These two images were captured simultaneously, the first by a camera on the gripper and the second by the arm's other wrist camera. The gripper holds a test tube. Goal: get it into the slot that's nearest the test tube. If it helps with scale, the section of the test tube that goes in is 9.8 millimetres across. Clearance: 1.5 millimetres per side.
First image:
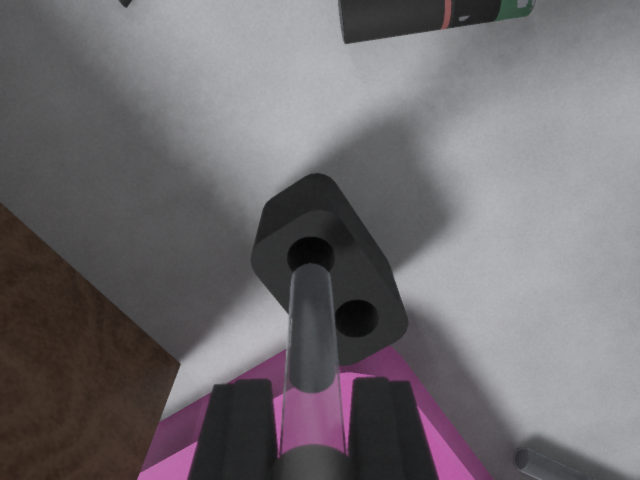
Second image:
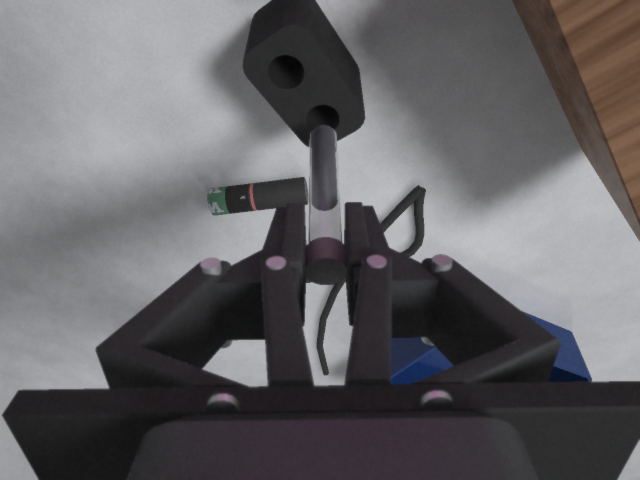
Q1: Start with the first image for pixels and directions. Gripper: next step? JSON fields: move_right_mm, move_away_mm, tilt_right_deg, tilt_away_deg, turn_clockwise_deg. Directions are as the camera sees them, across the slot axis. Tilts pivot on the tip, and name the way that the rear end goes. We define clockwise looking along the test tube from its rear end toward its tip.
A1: {"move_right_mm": 0.0, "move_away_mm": -0.4, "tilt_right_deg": 0, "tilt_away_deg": 0, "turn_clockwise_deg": 0}
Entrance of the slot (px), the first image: (311, 258)
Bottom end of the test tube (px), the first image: (311, 279)
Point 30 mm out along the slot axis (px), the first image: (311, 321)
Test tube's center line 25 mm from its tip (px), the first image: (311, 340)
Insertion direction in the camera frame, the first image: [-0.03, -0.40, 0.91]
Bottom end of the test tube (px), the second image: (323, 135)
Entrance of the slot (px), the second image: (322, 119)
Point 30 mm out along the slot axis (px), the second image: (323, 169)
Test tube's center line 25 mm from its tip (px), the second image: (324, 179)
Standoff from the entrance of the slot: 11 mm
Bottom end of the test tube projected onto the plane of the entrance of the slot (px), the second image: (322, 118)
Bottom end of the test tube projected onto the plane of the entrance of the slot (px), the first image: (310, 259)
